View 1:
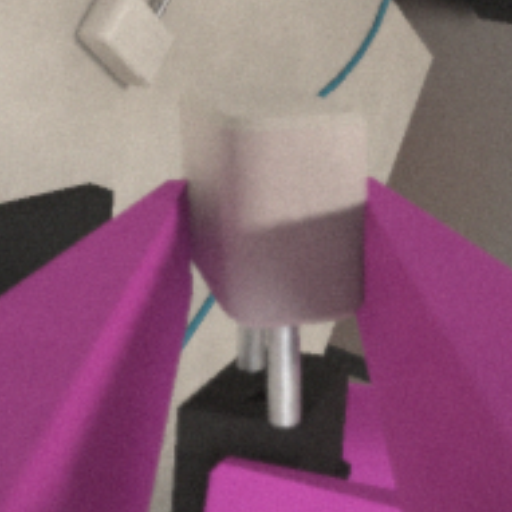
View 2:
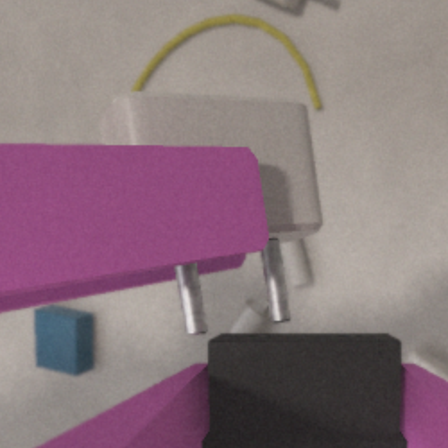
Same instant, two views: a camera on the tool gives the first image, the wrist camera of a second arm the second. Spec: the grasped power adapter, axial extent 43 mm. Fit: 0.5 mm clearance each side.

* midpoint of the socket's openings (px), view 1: (273, 378)
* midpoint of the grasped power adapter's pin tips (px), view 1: (266, 393)
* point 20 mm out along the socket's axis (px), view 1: (282, 256)
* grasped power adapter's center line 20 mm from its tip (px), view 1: (264, 262)
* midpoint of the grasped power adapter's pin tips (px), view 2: (240, 328)
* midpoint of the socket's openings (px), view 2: (304, 336)
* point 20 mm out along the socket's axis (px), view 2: (304, 238)
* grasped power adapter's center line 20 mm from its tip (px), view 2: (225, 230)
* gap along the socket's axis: 1.7 mm
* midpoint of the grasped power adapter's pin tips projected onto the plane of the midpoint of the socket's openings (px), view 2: (240, 336)
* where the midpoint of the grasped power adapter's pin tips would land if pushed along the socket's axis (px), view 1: (265, 404)
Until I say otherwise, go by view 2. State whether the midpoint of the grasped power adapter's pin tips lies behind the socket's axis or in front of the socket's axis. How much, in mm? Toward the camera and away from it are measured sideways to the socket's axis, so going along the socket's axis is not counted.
1.6 mm in front
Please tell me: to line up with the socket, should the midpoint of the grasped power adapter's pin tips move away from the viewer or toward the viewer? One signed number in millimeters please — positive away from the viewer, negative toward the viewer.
1.6
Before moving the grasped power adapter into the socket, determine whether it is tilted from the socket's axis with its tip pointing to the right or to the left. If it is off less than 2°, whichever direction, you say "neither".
right
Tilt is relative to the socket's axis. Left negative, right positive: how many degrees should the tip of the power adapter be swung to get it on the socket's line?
-8°
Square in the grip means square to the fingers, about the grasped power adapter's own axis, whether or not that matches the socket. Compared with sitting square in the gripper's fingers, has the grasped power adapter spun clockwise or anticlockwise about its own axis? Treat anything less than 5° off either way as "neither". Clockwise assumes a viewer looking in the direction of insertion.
anticlockwise
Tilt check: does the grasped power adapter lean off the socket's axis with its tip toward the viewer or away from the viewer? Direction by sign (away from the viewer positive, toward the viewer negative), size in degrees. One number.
-3
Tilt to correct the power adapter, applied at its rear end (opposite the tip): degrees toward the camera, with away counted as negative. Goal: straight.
3°
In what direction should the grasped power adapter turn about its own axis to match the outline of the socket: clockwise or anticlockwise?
clockwise
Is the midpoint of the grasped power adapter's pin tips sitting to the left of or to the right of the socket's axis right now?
left
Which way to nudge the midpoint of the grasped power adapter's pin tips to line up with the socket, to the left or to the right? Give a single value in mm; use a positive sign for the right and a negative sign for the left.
13.3
